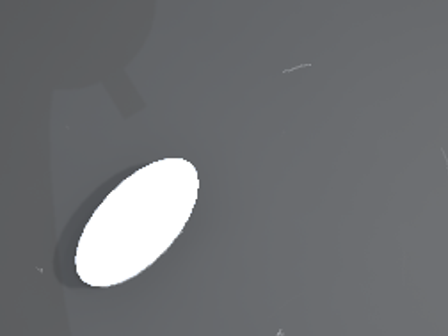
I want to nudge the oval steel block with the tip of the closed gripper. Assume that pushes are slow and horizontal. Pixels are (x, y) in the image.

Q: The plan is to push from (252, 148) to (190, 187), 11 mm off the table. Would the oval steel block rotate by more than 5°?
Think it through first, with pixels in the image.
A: In the image, it goes mostly left.
The center of mass is at (137, 223).
The push's line passes through the center of mass.
Pushing left, through the center of mass, slides it with almost no turn.
Answer: No
